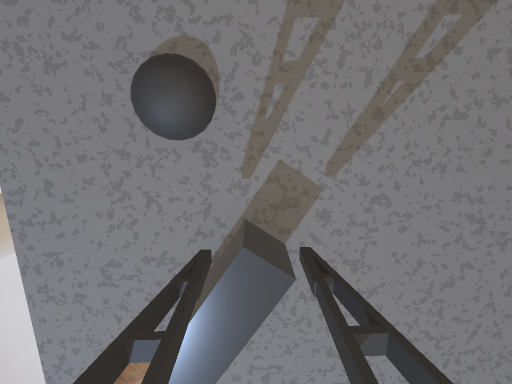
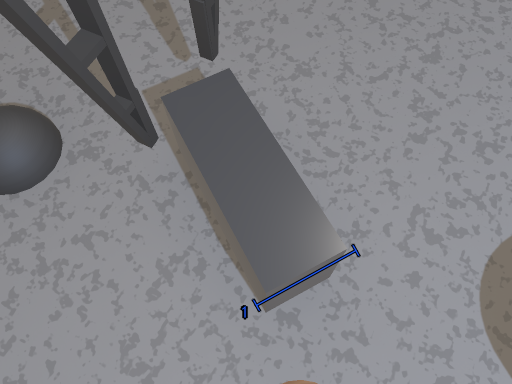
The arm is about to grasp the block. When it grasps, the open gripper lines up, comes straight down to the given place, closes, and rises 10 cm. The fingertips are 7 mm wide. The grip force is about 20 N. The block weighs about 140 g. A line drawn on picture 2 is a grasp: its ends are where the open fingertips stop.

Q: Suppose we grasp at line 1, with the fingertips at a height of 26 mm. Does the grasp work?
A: Yes.
